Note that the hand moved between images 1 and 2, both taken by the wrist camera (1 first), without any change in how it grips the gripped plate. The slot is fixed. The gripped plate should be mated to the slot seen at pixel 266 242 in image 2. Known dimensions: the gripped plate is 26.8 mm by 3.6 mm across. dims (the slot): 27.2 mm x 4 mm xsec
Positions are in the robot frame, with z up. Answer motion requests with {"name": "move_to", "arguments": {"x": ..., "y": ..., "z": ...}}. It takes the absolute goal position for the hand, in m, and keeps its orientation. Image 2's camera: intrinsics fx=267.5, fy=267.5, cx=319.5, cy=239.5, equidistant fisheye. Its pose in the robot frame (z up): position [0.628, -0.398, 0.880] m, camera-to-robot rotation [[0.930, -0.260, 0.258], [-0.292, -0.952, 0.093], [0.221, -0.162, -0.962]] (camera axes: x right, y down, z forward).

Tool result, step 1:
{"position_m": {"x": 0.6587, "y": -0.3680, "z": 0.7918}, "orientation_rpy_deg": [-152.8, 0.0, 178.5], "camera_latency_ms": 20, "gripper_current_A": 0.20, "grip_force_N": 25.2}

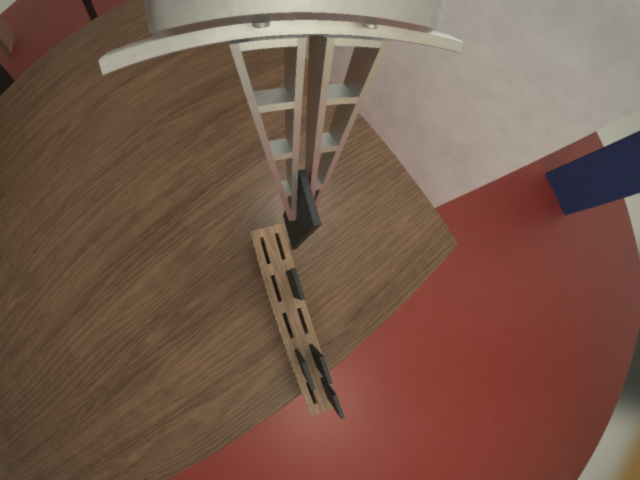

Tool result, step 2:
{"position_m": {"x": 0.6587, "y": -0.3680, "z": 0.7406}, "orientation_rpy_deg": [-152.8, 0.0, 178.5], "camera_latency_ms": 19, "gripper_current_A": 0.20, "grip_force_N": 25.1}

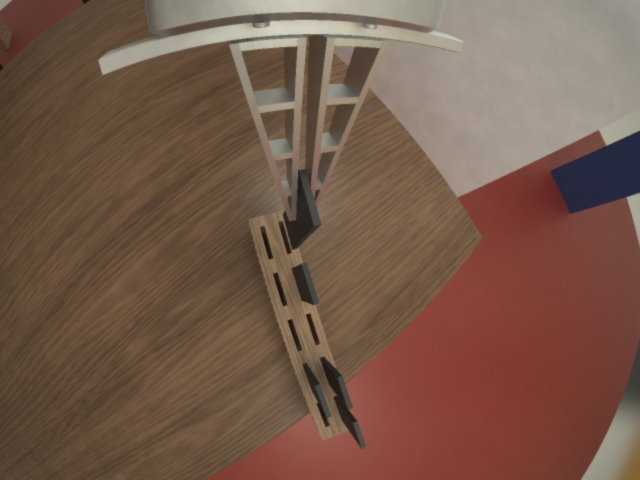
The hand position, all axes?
{"x": 0.6587, "y": -0.3680, "z": 0.7406}

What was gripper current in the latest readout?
0.20 A

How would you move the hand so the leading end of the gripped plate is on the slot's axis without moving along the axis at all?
{"name": "move_to", "arguments": {"x": 0.6414, "y": -0.3682, "z": 0.7406}}
